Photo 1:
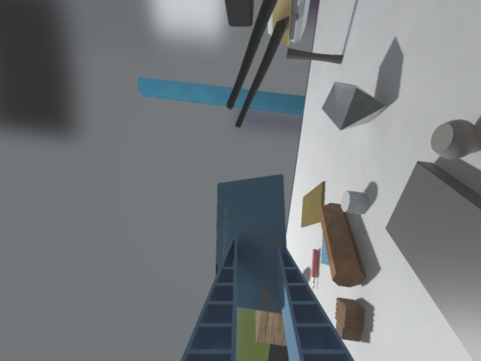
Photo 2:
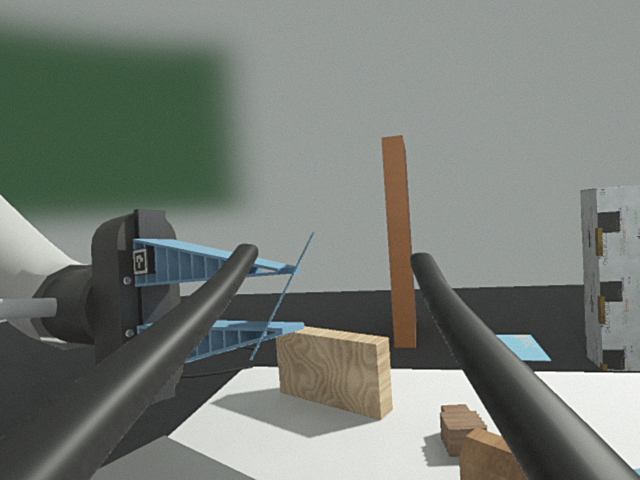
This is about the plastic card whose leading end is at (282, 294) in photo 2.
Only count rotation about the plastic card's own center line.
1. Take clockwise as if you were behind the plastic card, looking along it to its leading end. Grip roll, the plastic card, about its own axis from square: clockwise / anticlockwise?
Anticlockwise
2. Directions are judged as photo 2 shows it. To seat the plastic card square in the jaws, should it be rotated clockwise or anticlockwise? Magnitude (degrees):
31 degrees anticlockwise
